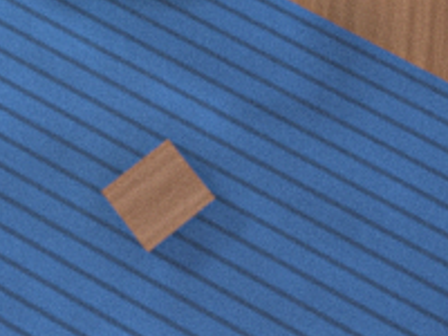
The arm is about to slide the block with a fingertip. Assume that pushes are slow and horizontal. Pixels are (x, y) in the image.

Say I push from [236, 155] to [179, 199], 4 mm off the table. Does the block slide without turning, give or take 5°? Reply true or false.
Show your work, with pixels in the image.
In the image, it goes mostly left.
The center of mass is at [157, 196].
The push's line passes below the center of mass.
Pushing left, below the center of mass, turns it clockwise.
Answer: false
